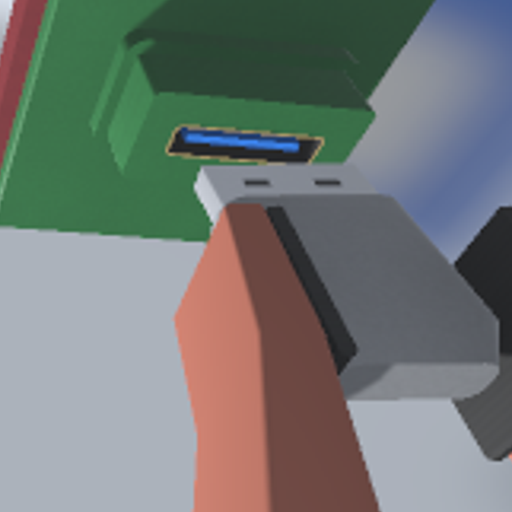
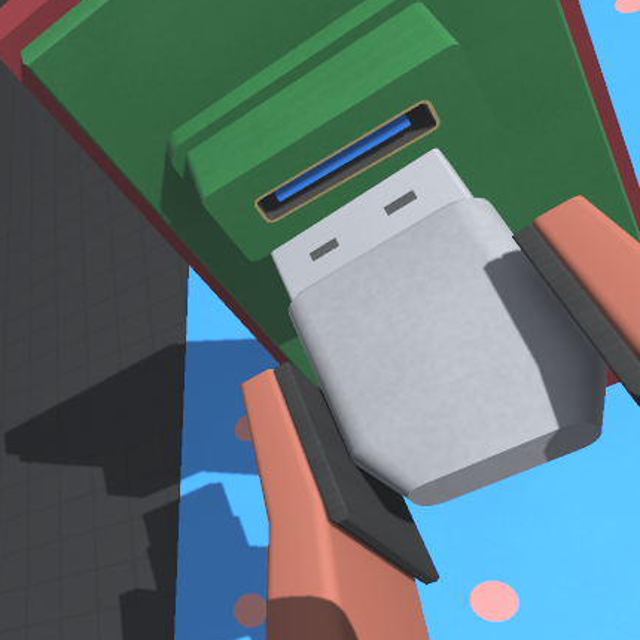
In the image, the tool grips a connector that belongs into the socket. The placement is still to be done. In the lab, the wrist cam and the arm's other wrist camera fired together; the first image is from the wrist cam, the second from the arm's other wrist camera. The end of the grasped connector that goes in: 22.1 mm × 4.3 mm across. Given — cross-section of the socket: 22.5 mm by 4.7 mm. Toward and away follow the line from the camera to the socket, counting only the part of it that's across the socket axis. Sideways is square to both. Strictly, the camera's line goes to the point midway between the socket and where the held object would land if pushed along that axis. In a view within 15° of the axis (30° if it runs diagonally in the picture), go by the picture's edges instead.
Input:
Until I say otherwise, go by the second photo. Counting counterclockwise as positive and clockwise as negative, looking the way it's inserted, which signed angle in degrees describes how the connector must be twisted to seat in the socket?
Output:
-6°
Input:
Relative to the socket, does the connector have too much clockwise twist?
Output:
No.
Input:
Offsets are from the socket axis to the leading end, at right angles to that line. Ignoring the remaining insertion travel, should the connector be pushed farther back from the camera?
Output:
No.
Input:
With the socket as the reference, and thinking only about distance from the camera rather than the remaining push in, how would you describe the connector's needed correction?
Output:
Closer to the camera
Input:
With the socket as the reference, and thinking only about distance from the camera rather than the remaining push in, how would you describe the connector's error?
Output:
Further from the camera than the target
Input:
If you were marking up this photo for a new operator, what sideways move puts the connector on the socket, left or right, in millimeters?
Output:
Right, 1.4 mm
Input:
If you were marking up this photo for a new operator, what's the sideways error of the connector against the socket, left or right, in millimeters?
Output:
Left, 1.4 mm
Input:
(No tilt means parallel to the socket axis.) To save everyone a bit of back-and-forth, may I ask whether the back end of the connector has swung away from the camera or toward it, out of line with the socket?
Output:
Away
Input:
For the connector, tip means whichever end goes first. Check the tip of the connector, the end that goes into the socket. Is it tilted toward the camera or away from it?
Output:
Toward the camera
